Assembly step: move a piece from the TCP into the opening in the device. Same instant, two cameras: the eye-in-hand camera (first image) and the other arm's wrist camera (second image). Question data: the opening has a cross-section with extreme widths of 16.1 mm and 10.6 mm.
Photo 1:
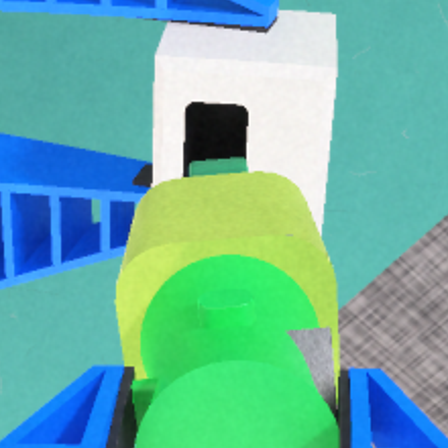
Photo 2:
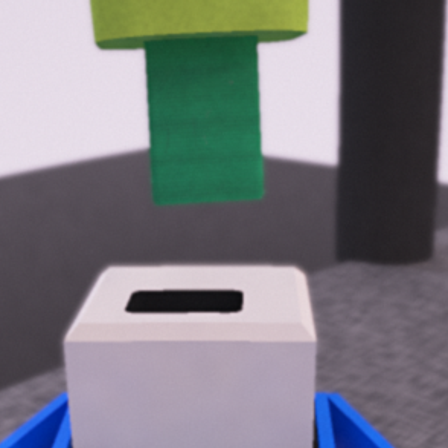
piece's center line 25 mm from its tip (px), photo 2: [198, 15]
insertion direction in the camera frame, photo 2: [-0.01, 0.89, 0.45]
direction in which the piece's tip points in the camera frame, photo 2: [0.04, 0.93, 0.36]
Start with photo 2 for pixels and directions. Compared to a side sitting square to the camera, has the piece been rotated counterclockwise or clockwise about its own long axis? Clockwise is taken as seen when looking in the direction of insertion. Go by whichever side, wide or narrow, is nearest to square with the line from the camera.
counterclockwise
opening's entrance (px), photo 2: [185, 300]
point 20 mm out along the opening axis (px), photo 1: [204, 199]
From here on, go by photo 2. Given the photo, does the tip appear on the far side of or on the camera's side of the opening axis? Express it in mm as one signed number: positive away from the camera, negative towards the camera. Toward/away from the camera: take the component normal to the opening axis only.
1.9
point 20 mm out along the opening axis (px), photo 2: [182, 156]
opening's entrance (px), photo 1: [215, 147]
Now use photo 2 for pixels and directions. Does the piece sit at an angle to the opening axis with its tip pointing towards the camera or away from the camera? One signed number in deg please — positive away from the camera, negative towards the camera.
-6
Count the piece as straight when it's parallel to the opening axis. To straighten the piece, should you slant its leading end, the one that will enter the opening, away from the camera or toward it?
away
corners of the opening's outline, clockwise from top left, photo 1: [185, 101], [249, 105], [243, 191], [182, 187]
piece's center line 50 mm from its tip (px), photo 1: [232, 366]
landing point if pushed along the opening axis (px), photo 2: [208, 296]
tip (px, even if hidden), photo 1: [220, 200]
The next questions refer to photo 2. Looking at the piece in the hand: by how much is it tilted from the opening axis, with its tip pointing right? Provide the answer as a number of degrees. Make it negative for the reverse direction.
2
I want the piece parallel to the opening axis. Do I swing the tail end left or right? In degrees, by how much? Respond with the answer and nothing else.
right, 2°
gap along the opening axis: 13.8 mm
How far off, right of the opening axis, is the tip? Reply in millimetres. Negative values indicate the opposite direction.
3.2
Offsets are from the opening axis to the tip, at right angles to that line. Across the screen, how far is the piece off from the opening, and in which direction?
3.2 mm to the right
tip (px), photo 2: [206, 199]
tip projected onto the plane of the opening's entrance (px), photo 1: [226, 164]
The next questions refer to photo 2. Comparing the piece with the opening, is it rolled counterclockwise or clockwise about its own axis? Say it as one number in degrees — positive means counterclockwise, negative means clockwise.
7
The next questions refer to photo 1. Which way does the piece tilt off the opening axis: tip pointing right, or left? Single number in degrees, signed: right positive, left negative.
-5
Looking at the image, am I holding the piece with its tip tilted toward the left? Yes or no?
Yes
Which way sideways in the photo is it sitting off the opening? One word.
right
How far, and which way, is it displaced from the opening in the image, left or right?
2.5 mm right
